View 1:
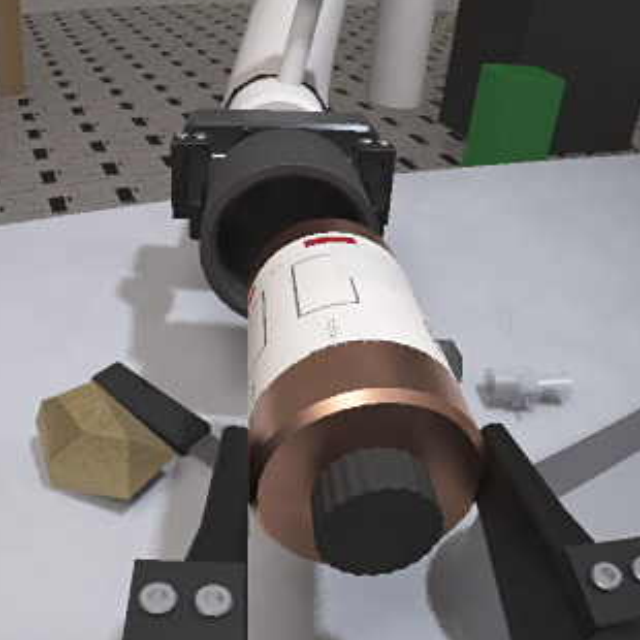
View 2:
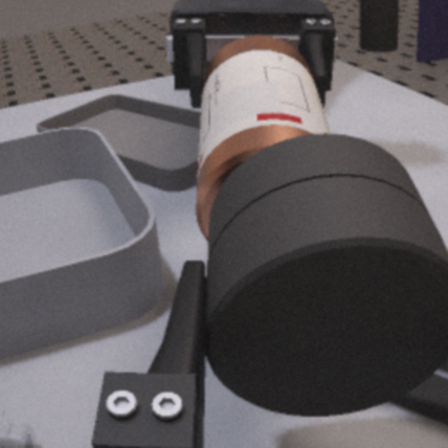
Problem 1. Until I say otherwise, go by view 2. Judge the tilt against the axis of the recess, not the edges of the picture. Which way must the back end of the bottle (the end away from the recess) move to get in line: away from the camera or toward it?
Away from the camera
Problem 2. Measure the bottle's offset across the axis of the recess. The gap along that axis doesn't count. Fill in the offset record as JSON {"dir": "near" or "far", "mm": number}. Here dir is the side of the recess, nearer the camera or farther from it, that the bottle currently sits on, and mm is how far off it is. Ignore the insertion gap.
{"dir": "far", "mm": 4}
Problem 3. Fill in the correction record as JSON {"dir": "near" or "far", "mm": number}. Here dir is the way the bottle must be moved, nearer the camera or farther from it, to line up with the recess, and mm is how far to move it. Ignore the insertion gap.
{"dir": "near", "mm": 4}
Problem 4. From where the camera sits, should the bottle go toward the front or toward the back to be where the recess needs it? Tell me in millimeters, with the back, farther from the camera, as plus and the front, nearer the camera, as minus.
-4 mm
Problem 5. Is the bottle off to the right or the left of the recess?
It's off to the left.
